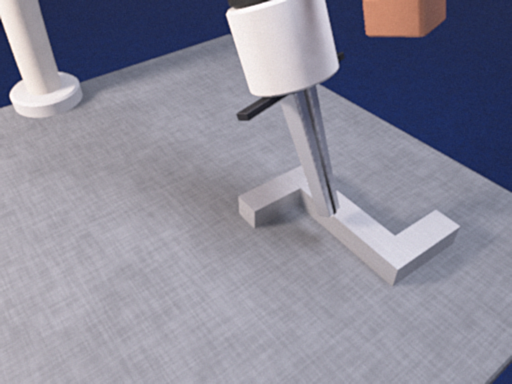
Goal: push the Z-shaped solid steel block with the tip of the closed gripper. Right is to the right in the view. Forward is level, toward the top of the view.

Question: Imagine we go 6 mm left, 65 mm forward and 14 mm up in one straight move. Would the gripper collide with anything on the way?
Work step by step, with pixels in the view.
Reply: Path of the gripper's tip: [329, 212] to [316, 156]
Height above the table: 39 mm to 53 mm
Nothing is in the way.
Answer: No.
